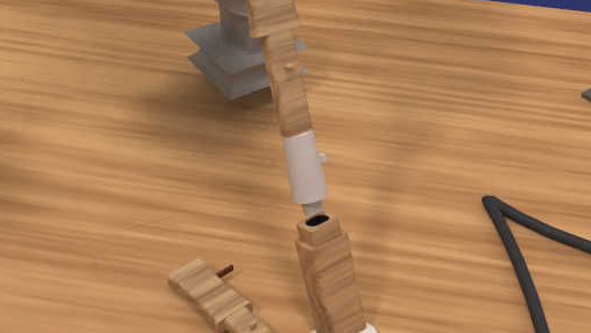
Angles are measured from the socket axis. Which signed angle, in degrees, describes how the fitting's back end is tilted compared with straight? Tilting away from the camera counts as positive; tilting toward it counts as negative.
+3°

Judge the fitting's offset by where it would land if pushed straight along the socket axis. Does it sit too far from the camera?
Yes.

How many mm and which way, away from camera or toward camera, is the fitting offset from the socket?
2 mm away from the camera.

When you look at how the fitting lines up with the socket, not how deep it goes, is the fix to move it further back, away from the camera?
No
